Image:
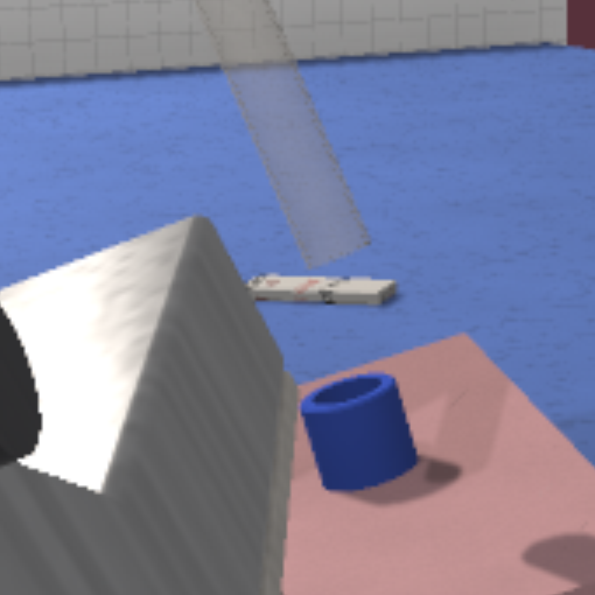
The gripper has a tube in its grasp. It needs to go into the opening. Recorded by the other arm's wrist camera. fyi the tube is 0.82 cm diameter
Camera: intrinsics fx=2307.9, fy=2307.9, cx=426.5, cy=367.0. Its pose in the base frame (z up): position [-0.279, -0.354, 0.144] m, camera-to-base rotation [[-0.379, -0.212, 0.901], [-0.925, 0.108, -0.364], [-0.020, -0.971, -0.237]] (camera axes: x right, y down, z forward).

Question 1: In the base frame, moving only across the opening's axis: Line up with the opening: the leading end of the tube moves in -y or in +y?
-y
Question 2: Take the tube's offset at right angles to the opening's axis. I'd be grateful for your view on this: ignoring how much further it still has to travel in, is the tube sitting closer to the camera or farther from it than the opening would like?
closer
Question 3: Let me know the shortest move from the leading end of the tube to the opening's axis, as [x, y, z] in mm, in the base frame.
[17.1, -1.1, -0.6]
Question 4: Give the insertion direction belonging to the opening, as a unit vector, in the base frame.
[-0.05, -0.24, -0.97]
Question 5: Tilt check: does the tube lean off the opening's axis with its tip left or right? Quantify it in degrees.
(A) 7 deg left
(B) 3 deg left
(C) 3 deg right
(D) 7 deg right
D
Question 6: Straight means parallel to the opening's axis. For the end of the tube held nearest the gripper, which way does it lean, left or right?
left
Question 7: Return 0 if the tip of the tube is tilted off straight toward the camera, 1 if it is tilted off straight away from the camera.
0
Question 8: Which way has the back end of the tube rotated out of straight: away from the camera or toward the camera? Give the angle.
Away from the camera, 9°
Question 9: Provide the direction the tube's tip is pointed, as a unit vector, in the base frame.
[-0.23, -0.30, -0.92]
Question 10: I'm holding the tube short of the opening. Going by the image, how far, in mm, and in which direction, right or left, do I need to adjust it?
3.8 mm, left
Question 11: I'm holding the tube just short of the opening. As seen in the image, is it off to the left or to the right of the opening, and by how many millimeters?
To the right, 3.8 mm
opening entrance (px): (346, 391)
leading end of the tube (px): (339, 255)
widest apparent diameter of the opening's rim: 72 px
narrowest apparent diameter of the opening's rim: 20 px
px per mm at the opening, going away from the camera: 2.1
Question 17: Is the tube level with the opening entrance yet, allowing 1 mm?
no
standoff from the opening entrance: 21.0 mm
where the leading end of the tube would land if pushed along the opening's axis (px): (386, 418)
